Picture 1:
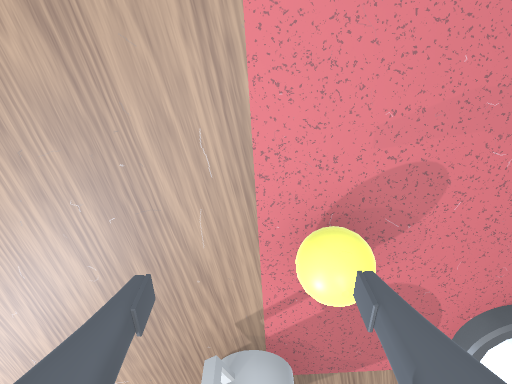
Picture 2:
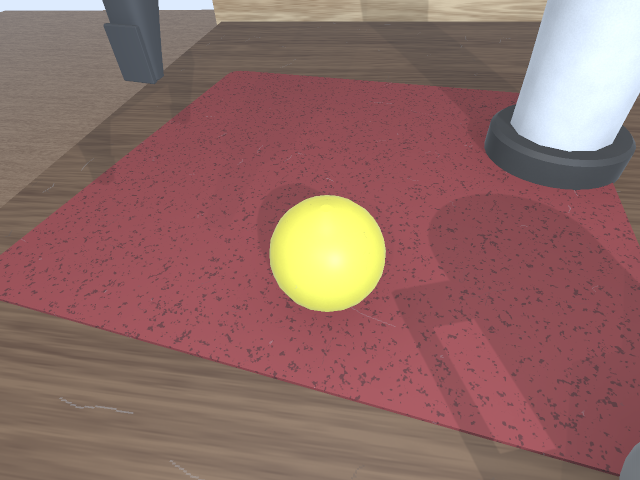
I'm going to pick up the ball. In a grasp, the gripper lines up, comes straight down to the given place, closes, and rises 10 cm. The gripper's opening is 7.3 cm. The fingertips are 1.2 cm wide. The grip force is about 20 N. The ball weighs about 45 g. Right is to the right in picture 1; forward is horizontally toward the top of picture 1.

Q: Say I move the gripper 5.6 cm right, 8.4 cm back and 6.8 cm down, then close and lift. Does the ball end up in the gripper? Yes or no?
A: No

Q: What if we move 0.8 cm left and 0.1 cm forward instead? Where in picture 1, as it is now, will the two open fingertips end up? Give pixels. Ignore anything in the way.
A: (131, 284) and (333, 280)

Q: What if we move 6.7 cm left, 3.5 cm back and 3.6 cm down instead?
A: (53, 290) and (195, 287)
